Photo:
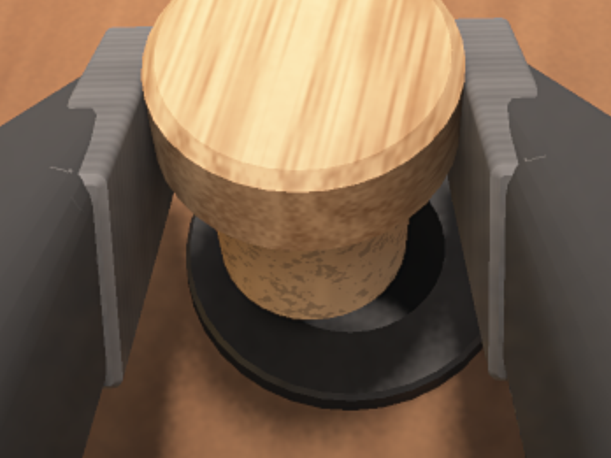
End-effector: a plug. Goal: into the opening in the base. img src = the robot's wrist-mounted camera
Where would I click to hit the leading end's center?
[313, 236]
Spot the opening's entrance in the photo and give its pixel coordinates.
[348, 242]
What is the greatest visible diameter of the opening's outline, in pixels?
193
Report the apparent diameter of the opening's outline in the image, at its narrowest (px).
169
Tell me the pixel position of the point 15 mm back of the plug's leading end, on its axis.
[307, 125]
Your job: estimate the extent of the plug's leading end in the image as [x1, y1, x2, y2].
[222, 161, 405, 319]
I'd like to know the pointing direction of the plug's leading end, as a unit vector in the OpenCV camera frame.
[0.03, 0.68, 0.73]
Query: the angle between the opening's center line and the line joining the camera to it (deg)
30
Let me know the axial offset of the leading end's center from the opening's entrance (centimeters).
0.52
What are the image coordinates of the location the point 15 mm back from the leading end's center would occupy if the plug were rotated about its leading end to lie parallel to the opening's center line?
[310, 131]
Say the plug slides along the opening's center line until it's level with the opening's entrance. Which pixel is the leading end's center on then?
[314, 268]
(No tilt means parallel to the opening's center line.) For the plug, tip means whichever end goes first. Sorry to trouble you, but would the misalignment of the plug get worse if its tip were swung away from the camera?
No
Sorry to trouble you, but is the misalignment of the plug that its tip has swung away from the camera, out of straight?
No
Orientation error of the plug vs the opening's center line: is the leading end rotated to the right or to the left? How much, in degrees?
1° right
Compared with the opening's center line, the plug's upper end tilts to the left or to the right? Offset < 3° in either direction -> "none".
none
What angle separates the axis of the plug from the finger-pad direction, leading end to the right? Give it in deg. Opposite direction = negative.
0
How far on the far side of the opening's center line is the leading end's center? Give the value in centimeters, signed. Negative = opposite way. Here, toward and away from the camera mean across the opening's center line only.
-0.24
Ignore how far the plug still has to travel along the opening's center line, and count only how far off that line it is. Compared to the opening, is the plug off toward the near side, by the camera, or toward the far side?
Toward the near side, 2.4 mm.
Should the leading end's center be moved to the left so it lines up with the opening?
No
